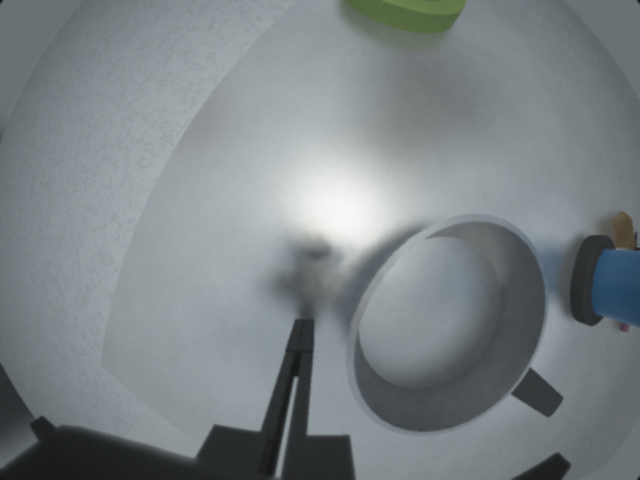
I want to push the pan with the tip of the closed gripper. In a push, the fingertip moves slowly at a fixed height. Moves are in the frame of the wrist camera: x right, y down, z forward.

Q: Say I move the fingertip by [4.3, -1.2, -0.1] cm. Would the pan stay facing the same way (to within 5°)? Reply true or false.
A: false
